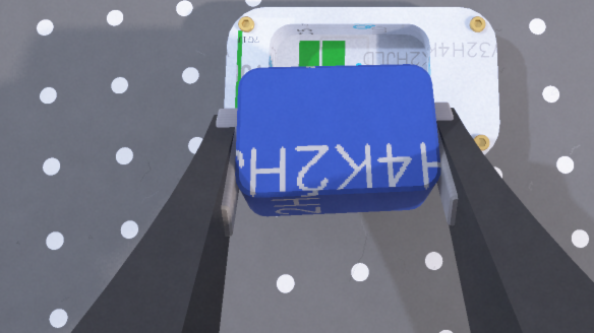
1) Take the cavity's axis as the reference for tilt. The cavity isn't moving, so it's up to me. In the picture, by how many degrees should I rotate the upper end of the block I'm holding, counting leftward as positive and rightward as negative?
4°
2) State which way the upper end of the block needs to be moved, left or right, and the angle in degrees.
Left, 4 degrees
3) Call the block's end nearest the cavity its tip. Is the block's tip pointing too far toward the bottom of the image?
Yes
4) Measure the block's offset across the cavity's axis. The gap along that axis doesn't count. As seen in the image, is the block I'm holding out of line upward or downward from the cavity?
downward
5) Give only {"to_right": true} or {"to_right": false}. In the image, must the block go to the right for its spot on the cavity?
{"to_right": true}
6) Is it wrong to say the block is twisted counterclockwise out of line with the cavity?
No
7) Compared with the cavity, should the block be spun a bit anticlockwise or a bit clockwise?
clockwise
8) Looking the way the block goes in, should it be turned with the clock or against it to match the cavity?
With it
